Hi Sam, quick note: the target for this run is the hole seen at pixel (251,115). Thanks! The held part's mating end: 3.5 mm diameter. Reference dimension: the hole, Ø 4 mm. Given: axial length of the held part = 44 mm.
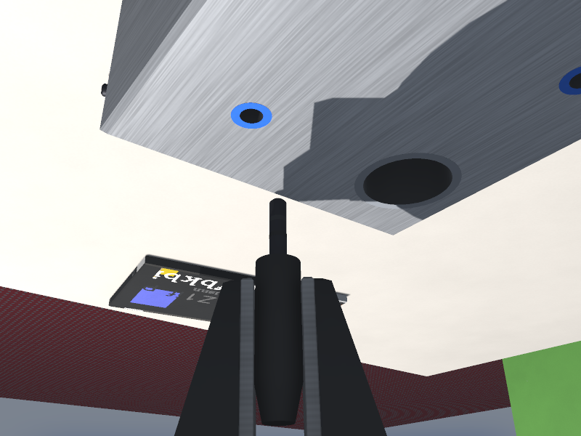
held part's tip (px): (277, 201)
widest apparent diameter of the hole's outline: 23 px
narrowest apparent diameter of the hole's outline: 15 px
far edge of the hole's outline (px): (251, 123)
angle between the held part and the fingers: 2°
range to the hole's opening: 9.9 cm
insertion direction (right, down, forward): [-0.02, -0.88, 0.47]
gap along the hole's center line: 1.4 mm
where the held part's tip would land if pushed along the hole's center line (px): (277, 195)
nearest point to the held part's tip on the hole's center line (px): (251, 122)

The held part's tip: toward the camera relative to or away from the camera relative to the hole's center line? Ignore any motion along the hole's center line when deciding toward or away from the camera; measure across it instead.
away

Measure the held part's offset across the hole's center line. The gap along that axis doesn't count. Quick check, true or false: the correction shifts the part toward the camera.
True
